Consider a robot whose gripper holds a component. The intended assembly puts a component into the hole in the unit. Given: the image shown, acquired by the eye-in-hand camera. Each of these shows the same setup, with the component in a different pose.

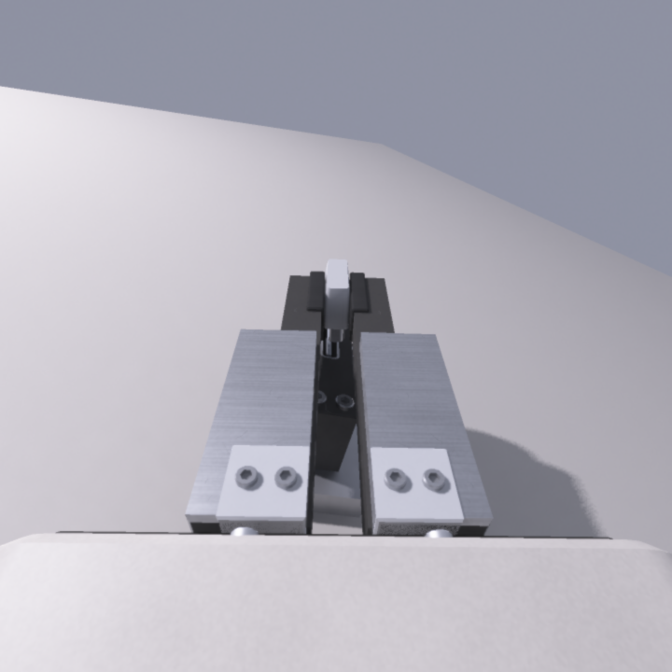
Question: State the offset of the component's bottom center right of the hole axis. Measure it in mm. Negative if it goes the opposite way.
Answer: 0.6
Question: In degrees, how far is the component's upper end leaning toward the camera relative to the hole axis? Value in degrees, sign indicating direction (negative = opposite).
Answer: 5.9
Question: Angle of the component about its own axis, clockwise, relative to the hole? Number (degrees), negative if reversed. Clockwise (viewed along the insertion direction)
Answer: 0.0
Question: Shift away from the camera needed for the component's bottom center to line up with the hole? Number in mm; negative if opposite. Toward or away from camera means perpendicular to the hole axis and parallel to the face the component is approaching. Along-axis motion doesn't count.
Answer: -4.2
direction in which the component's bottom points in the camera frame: [-0.04, 0.79, 0.61]

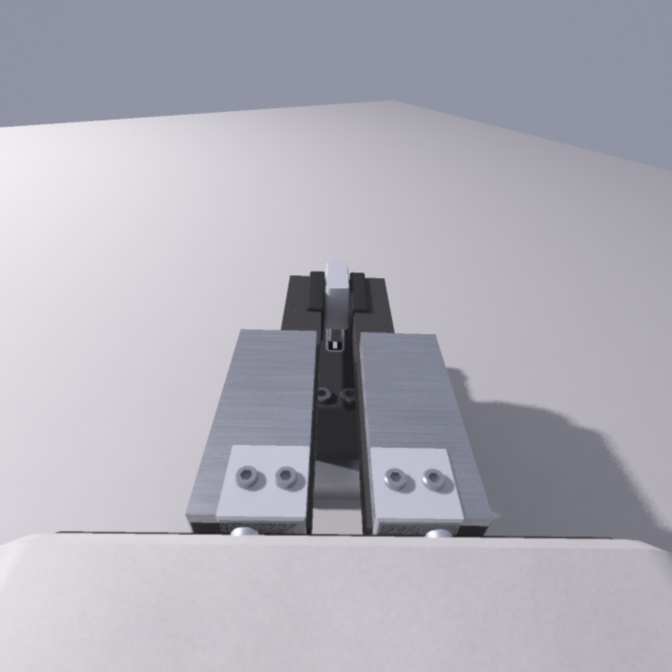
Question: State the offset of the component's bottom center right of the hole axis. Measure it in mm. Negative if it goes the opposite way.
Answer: 0.0
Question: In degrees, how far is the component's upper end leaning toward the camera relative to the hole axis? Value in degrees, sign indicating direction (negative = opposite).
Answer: 0.0
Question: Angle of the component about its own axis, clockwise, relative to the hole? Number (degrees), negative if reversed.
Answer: 0.0
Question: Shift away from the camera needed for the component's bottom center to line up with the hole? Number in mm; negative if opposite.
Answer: 0.0
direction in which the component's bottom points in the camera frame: [-0.04, 0.79, 0.61]

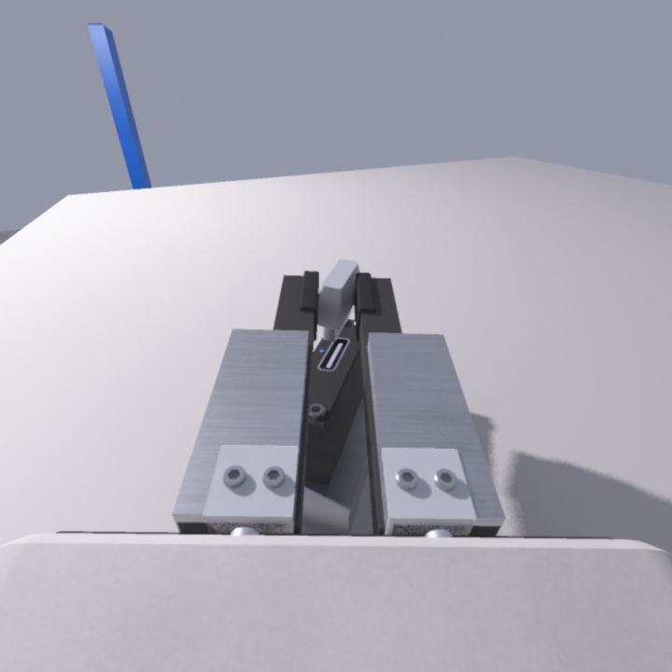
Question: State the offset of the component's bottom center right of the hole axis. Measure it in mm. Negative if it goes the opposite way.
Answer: 2.1
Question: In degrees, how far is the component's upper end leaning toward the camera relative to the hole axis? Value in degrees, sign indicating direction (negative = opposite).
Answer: 7.7
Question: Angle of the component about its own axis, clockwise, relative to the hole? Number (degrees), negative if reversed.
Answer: 2.2
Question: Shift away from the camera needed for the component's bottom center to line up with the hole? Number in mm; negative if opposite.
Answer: -5.2
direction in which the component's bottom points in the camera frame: [-0.04, 0.79, 0.61]

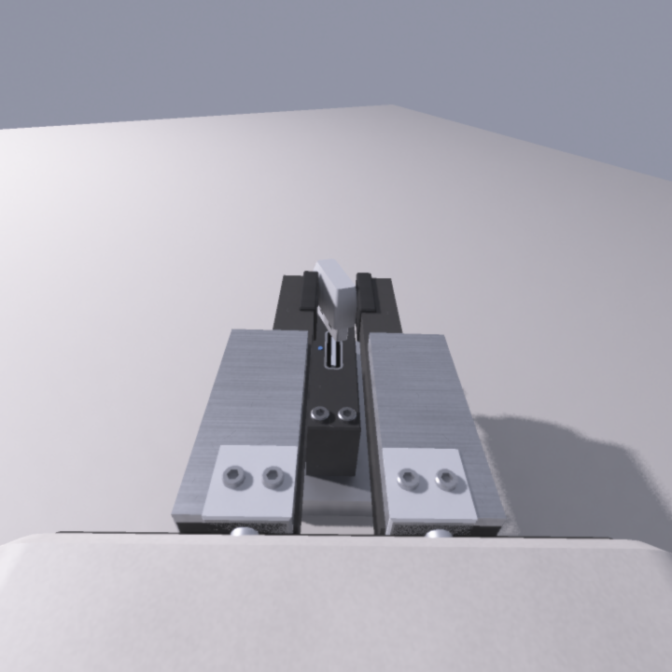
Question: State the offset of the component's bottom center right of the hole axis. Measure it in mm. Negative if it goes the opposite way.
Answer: -1.6
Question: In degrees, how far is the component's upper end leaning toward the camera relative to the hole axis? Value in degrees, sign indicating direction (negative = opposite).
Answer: 0.0
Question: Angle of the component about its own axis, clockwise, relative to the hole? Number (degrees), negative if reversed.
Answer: -21.4
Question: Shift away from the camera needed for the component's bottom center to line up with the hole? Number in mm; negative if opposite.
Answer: -2.7
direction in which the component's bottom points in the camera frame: [-0.08, 0.79, 0.61]

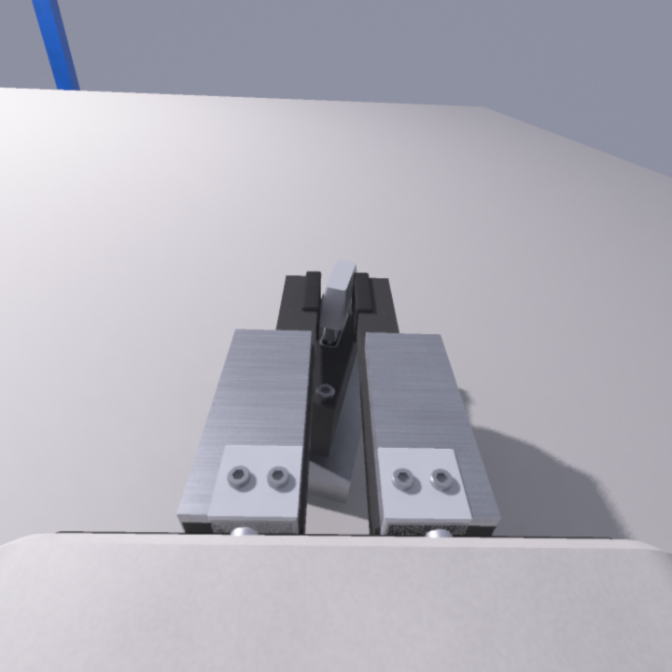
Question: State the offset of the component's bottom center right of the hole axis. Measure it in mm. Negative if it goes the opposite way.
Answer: 0.0
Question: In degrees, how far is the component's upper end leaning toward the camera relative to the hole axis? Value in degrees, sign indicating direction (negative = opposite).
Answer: 0.1
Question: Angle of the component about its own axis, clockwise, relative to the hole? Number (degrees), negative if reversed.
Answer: 0.0
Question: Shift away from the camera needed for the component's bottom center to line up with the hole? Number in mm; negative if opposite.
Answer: -0.2
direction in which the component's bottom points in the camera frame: [-0.10, 0.77, 0.62]

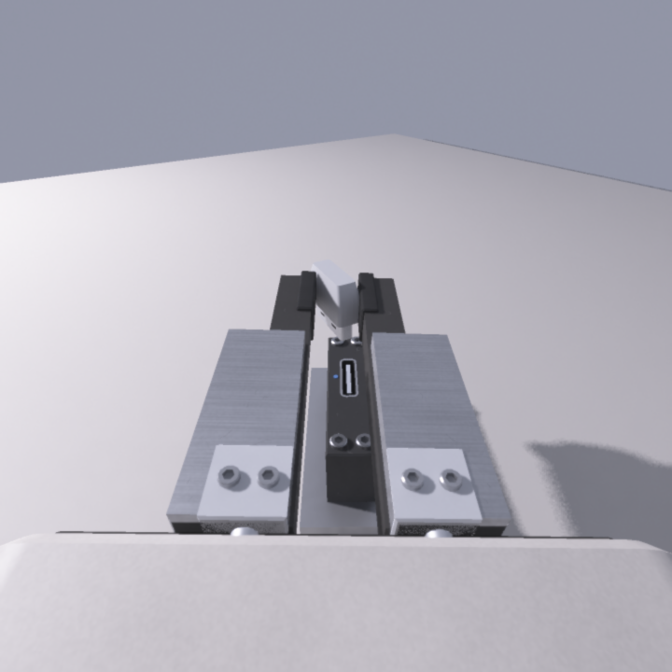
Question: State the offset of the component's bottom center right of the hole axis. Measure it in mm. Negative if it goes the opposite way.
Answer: -6.4
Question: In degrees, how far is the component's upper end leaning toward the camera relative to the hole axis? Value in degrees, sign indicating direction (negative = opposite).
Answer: 0.0
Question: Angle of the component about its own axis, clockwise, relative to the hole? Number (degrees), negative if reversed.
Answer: -27.1
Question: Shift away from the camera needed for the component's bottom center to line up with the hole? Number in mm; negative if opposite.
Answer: -3.1
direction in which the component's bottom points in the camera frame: [0.00, 0.83, 0.56]

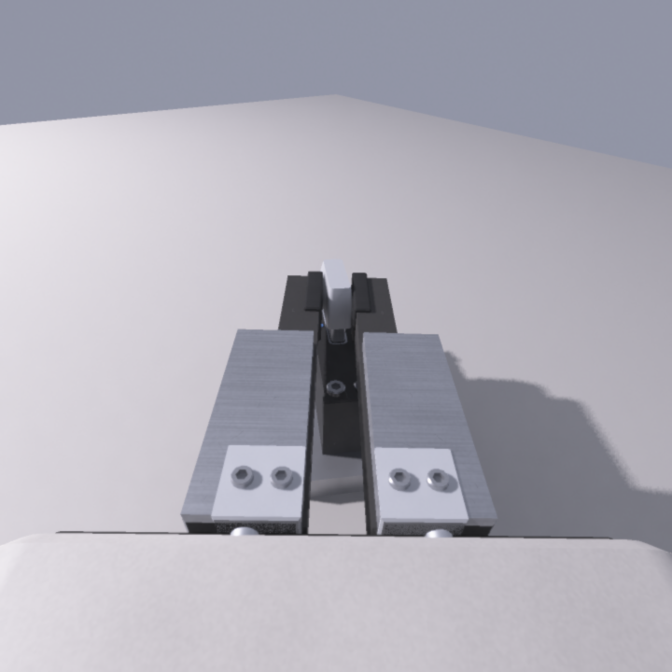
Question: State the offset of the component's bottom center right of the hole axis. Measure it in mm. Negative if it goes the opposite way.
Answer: -0.1
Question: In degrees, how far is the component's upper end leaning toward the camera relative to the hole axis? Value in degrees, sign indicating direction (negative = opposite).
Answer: -0.1
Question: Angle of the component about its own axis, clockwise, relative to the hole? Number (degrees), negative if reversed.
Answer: 0.0
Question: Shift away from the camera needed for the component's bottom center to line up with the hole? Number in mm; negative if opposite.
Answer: -0.1
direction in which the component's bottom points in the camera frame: [-0.04, 0.79, 0.61]

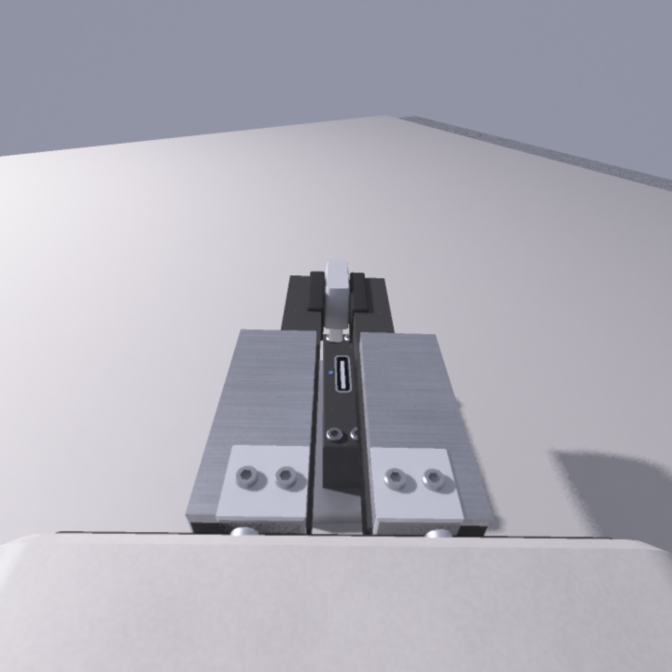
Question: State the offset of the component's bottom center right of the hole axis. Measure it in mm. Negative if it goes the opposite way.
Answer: -4.2
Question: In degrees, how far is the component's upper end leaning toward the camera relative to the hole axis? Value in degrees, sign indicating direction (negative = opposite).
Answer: 0.3
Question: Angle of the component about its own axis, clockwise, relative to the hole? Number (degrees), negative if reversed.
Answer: 1.2
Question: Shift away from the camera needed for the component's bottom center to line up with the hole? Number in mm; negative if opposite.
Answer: 6.0
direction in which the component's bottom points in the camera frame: [-0.04, 0.79, 0.61]
